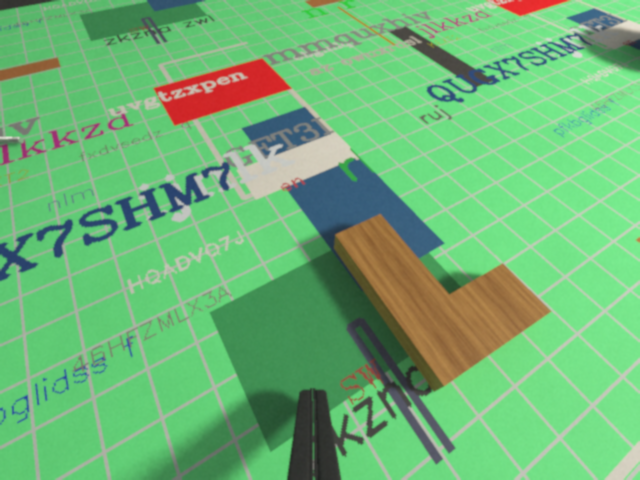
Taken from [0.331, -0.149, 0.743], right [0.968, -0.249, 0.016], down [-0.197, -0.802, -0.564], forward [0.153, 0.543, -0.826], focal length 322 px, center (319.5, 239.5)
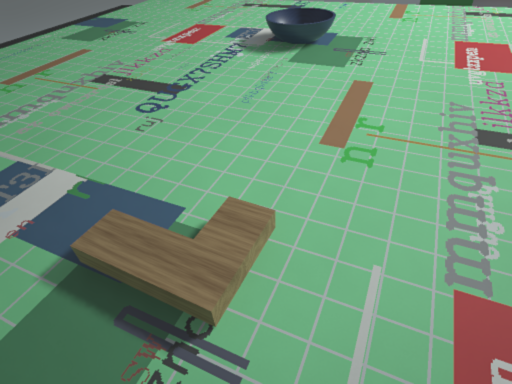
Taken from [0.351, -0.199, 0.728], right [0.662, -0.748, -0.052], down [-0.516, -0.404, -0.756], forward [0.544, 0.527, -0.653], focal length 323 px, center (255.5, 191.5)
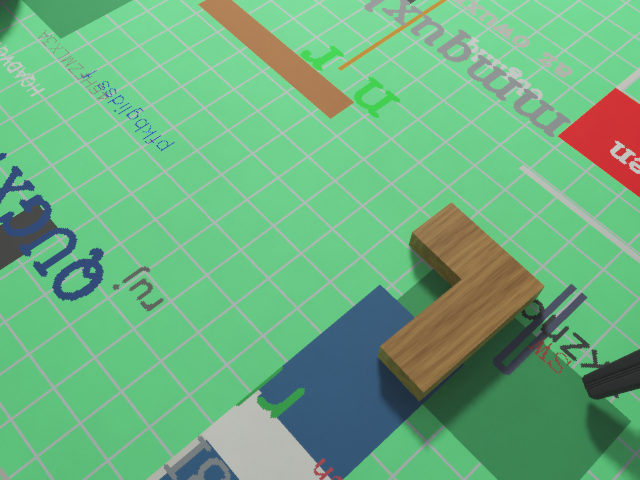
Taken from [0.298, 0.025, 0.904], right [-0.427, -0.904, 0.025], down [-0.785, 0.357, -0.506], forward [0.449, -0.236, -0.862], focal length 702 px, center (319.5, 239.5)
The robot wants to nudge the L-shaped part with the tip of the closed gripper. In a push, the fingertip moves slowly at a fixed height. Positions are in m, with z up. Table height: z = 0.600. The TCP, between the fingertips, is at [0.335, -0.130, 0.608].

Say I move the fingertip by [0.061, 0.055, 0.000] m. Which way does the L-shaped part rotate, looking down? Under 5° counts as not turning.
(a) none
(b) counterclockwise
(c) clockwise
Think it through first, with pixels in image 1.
The push goes from [312, 396] to [404, 246].
In image 1, it goes mostly up.
The center of mass is at [429, 296].
The push's line passes left of the center of mass.
Pushing up, left of the center of mass, turns it clockwise.
Answer: c

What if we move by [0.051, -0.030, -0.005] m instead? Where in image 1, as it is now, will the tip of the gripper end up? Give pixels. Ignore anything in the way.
[466, 448]
